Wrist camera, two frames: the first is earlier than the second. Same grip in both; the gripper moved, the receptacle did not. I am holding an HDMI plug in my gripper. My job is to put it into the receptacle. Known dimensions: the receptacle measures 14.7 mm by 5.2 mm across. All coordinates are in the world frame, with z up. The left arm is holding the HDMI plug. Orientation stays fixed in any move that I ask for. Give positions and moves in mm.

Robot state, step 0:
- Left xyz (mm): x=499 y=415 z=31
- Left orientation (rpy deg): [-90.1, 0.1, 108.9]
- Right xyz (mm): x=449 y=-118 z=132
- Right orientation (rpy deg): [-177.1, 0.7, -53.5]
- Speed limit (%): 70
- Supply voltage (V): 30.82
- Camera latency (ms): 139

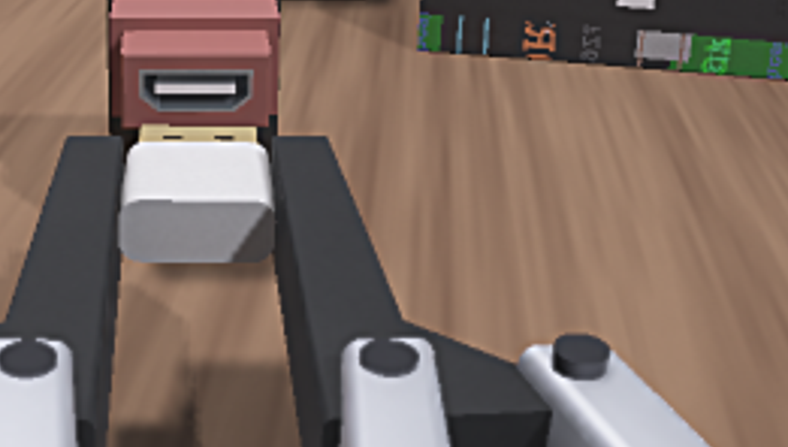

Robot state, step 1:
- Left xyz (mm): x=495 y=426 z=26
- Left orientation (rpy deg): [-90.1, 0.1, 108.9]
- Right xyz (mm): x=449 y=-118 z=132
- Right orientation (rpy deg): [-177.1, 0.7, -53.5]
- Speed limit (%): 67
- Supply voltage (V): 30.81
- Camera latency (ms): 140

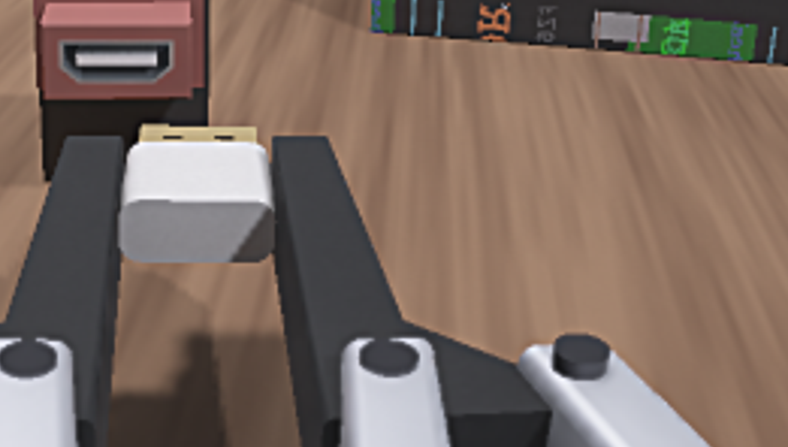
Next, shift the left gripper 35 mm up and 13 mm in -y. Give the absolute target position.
x=495 y=413 z=61
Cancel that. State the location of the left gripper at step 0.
x=499 y=415 z=31
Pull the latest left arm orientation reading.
[-90.1, 0.1, 108.9]
